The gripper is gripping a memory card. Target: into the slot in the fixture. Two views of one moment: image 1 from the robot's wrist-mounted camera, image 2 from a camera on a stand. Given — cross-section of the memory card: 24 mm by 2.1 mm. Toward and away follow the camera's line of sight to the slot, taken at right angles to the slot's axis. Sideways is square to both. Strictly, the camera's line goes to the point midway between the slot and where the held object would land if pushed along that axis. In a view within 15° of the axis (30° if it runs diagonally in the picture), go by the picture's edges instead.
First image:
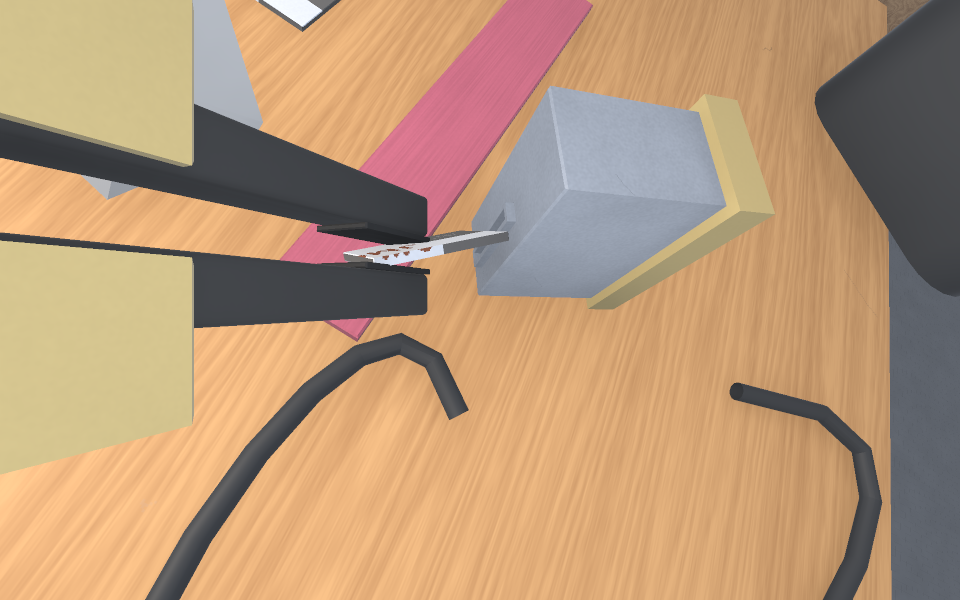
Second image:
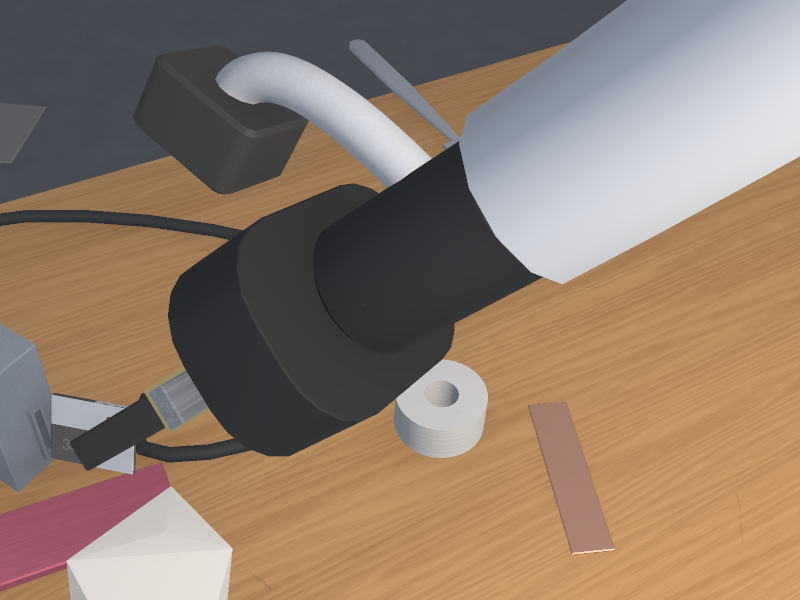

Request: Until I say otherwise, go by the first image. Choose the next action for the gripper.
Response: Tilt the memory card's back end 12.9 degrees up in the image and 12.3 degrees away from the camera, pivoting on its leading end. Turn it 28.9 degrees counterclockwise, as seen from its back end. Shift the memory card 1 mm down in the image and 5 mm away from the camera. Then guide it straight in.
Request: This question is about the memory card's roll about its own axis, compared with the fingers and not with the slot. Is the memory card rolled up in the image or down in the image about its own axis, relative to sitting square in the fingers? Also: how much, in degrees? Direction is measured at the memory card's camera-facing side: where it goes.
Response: down, 7.9 degrees
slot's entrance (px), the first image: (488, 237)
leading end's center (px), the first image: (482, 235)
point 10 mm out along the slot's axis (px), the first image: (451, 235)
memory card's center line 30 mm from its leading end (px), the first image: (366, 258)
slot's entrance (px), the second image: (44, 433)
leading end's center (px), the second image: (52, 425)
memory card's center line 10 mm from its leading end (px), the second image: (77, 430)
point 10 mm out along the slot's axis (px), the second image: (65, 445)
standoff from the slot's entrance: 3 mm
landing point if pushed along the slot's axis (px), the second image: (46, 421)
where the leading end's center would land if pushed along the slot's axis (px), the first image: (494, 235)
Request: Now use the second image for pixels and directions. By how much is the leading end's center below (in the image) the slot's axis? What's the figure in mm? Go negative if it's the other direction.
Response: -4
